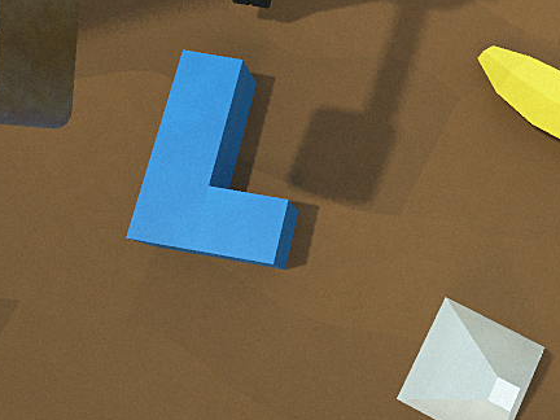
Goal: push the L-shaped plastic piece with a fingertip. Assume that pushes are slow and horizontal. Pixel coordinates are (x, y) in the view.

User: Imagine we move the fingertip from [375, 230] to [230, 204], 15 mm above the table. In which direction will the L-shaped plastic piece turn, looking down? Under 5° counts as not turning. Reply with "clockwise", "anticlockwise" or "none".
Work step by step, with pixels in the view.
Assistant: In the view, it goes mostly left.
The center of mass is at [211, 174]. Projected to the push's height, it's at [207, 171].
The push's line passes below the center of mass.
Pushing left, below the center of mass, turns it clockwise.
Answer: clockwise
